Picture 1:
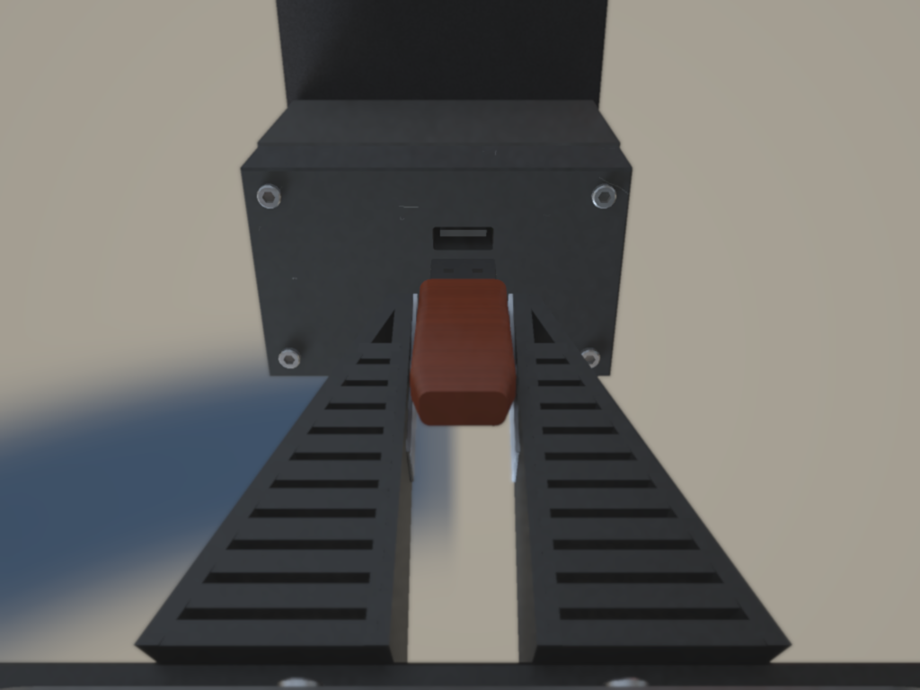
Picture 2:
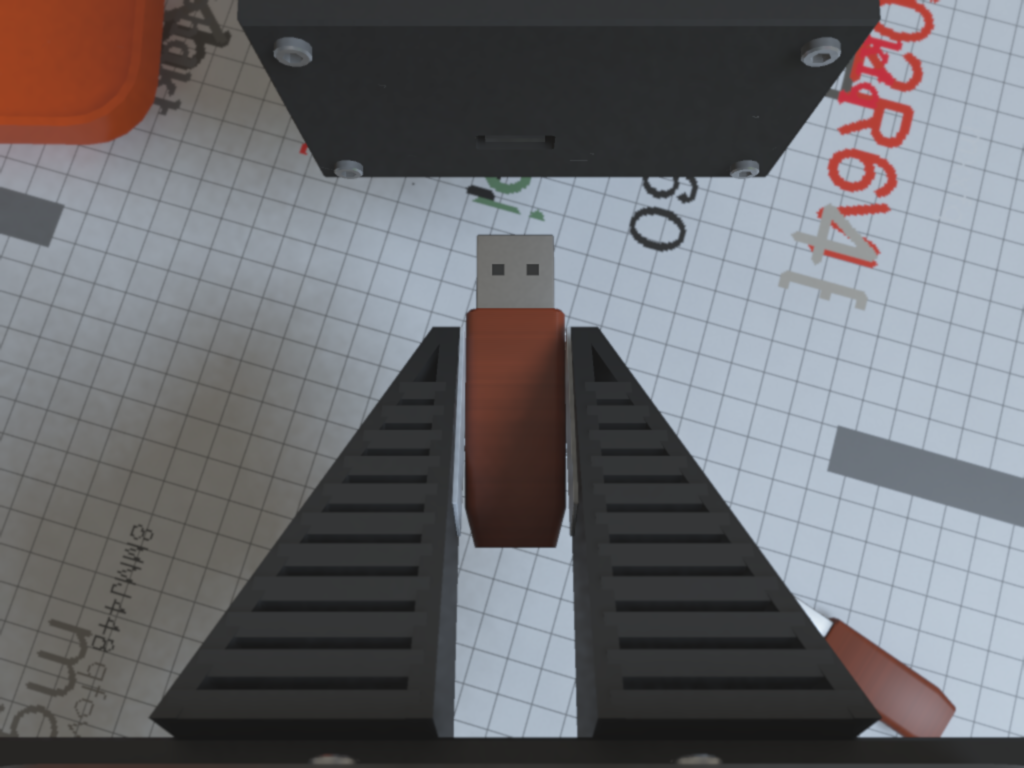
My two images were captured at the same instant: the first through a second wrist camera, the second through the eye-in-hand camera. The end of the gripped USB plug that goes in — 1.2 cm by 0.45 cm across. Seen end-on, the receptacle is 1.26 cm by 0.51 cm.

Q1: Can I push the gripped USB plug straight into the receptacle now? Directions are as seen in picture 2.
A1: Yes. It's lined up and straight, so slide it straight in.
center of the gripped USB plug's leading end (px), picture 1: (463, 269)
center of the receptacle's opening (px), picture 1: (463, 238)
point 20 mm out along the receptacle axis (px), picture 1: (463, 278)
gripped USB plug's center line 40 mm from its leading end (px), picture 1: (462, 379)
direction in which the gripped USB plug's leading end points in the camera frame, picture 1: [0.00, -0.49, 0.87]
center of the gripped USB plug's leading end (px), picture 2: (515, 238)
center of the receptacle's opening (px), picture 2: (515, 142)
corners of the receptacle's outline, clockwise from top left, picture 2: (474, 135), (555, 135), (554, 149), (476, 149)
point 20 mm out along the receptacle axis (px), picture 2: (515, 263)
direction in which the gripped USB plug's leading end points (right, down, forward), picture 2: [0.00, -0.99, 0.15]
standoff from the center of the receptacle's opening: 15.9 mm
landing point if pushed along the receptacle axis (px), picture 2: (515, 142)
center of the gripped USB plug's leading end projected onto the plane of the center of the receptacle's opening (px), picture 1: (463, 238)
